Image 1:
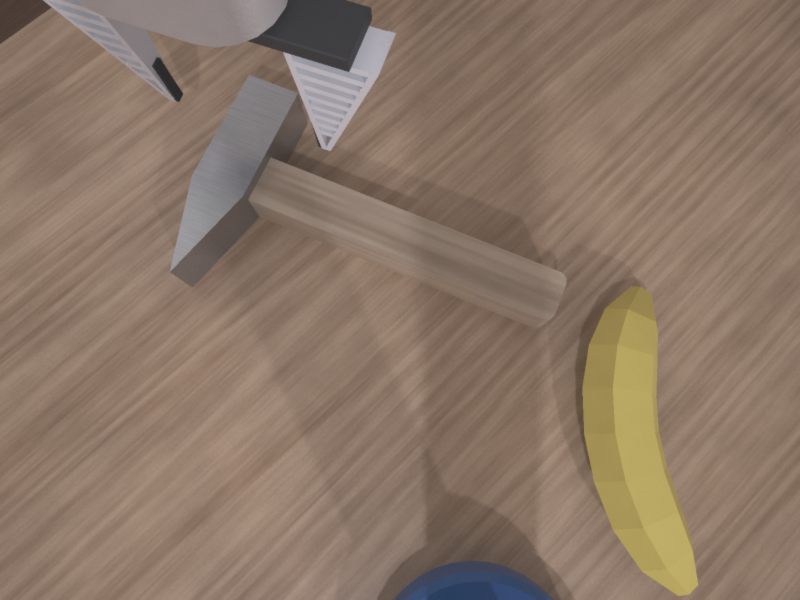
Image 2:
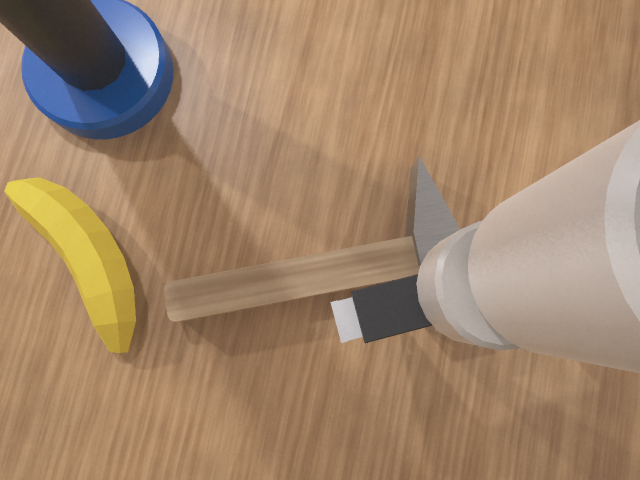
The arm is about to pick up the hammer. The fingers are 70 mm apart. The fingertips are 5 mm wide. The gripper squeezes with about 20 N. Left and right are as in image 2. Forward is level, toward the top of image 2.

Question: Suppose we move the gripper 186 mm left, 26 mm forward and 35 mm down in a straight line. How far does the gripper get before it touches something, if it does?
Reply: About 25 mm
